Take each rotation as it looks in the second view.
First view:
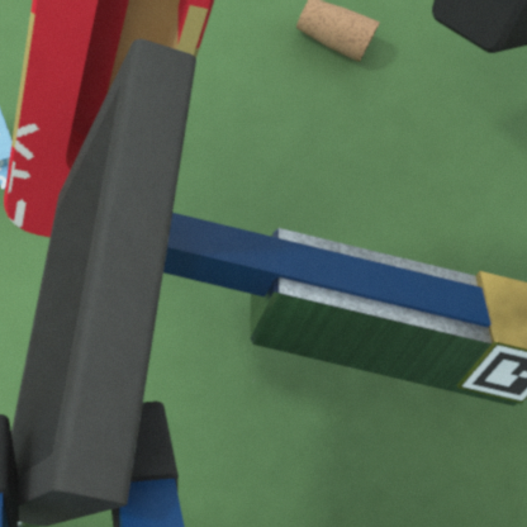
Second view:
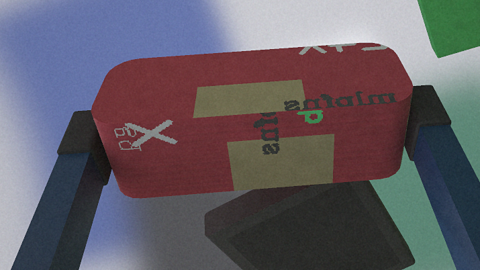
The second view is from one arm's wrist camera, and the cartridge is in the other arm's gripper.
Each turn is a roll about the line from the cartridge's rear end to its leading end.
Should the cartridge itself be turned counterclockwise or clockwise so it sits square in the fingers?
clockwise
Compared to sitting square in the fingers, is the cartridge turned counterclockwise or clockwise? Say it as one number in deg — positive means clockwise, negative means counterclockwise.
-15
